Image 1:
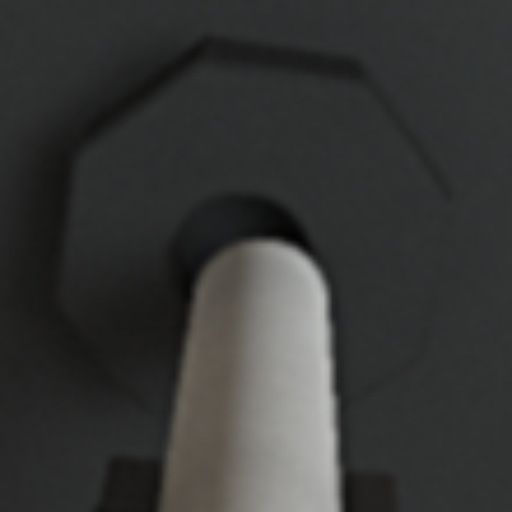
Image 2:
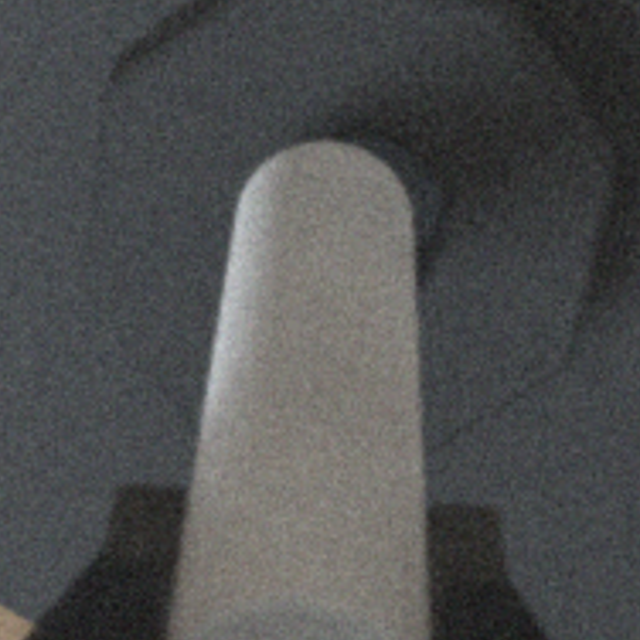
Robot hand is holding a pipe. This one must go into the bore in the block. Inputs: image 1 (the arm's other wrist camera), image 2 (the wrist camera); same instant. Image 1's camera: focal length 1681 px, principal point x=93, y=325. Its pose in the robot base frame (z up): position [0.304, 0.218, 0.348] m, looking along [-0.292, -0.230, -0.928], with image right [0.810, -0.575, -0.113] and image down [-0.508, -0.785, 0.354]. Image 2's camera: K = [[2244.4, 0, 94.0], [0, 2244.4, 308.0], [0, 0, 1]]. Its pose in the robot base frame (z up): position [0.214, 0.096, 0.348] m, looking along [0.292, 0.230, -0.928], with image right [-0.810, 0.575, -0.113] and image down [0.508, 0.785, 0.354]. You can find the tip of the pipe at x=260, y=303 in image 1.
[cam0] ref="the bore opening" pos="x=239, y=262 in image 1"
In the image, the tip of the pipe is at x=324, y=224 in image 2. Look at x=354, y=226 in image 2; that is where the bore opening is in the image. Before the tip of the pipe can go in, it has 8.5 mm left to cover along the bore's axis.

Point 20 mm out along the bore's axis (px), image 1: x=234, y=311
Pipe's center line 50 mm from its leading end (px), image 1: x=252, y=447
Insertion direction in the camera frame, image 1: [0.11, -0.35, 0.93]
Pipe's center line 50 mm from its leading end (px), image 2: x=310, y=441
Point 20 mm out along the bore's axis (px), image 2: x=353, y=292
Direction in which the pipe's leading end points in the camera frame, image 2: [0.12, -0.38, 0.92]
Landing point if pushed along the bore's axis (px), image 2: x=325, y=198
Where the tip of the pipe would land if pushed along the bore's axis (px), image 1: x=261, y=282
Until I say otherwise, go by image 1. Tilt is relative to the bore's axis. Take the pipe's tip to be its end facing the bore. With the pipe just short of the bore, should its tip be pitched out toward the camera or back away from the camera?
Out toward the camera
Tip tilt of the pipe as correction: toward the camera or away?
As correction, the tip should be tilted 2° toward the camera.
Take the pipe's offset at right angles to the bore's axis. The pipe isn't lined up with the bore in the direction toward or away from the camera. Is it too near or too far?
Too far
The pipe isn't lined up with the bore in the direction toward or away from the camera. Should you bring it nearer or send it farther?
Nearer
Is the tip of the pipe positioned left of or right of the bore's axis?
Right
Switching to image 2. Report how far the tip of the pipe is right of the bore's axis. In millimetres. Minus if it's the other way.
-3.1
